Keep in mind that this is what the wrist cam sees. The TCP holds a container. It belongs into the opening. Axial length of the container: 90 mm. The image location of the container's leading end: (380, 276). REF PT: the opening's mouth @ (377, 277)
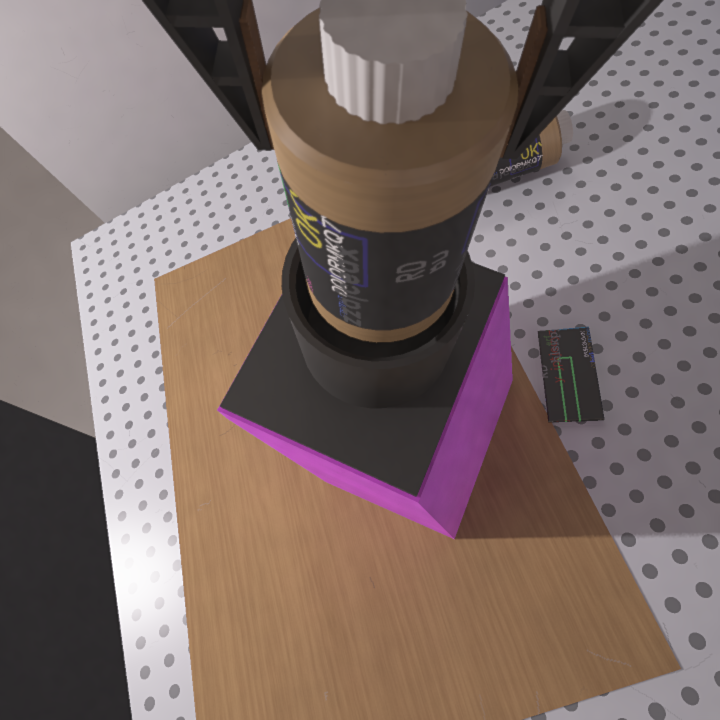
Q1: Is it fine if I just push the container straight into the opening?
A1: Yes. It's lined up and straight, so guide it straight in.
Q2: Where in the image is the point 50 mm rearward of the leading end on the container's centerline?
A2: (385, 174)
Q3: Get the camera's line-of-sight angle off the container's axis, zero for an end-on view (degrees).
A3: 29°
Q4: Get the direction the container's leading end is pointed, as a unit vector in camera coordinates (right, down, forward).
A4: [0.01, 0.34, 0.94]
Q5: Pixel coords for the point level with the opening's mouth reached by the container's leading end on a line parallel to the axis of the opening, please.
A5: (380, 280)
